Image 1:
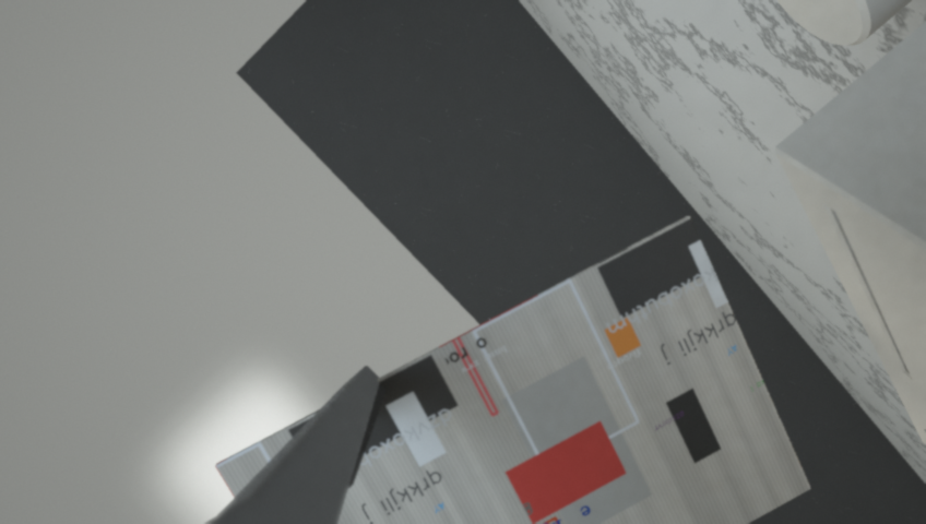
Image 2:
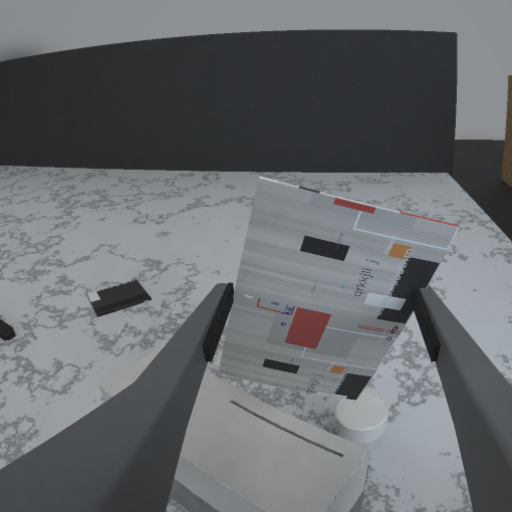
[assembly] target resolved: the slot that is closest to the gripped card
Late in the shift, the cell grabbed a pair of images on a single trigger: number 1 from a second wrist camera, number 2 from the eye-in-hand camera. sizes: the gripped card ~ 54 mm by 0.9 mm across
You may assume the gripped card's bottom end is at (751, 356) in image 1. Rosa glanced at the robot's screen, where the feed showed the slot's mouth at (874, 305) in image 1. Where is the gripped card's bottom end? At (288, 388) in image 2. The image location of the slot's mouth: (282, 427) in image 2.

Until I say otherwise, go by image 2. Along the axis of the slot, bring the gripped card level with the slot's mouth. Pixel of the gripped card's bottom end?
(290, 418)

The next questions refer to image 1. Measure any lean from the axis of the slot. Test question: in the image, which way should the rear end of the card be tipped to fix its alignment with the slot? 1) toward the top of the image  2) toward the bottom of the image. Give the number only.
2

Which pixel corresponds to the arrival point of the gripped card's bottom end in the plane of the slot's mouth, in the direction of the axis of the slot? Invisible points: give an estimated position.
(846, 283)

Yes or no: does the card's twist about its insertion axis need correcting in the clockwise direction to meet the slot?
Yes

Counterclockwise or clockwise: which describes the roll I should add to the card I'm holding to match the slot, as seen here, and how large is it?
Clockwise, 30.3°.

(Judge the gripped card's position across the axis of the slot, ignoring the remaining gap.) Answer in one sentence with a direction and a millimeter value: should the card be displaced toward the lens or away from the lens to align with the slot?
It should be displaced 3.0 mm toward the lens.

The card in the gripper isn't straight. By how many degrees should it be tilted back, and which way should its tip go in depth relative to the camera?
17.1°, tip toward the camera

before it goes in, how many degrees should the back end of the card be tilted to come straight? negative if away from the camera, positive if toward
-17.1°

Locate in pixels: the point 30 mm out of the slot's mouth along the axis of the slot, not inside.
(722, 420)

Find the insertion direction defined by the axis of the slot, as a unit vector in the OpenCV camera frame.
[0.74, -0.65, -0.17]

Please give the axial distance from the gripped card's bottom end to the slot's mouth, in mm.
19.3

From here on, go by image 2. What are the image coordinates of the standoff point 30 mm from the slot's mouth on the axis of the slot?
(278, 378)

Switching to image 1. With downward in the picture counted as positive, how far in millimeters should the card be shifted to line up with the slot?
+5.2 mm

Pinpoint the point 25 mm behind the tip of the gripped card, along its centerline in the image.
(623, 425)
